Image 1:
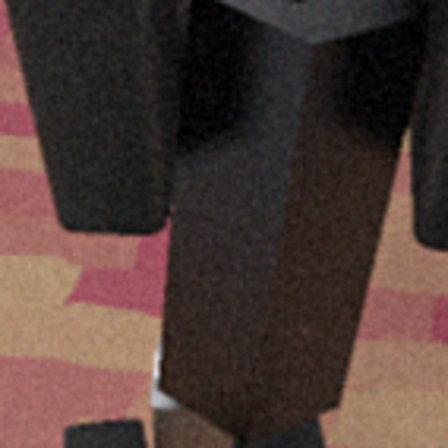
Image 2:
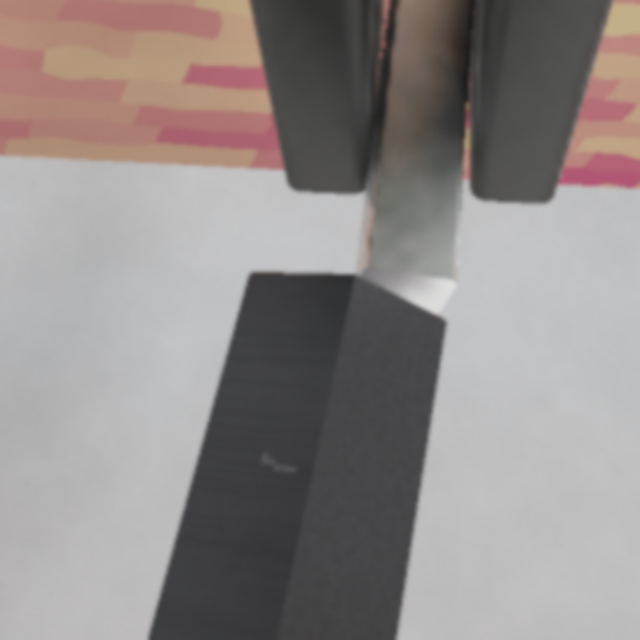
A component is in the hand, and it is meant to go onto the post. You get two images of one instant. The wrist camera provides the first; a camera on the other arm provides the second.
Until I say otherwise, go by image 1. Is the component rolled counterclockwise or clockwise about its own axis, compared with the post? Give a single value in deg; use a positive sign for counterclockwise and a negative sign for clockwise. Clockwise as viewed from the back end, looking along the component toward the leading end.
31
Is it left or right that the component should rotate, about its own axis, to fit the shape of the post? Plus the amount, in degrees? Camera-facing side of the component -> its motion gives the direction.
left, 31°
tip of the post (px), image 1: (196, 373)
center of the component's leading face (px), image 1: (250, 358)
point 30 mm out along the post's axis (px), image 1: (188, 75)
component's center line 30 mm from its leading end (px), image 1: (298, 52)
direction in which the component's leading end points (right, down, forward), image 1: [-0.09, 0.72, 0.68]
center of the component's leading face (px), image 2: (342, 312)
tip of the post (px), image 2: (402, 290)
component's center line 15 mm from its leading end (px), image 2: (290, 547)
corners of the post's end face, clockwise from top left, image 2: (363, 266), (458, 281), (438, 313), (351, 299)
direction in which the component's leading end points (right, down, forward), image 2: [0.21, -0.82, 0.54]
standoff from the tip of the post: 2 mm
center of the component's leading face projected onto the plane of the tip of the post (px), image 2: (346, 281)
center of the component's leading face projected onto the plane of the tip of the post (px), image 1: (249, 376)
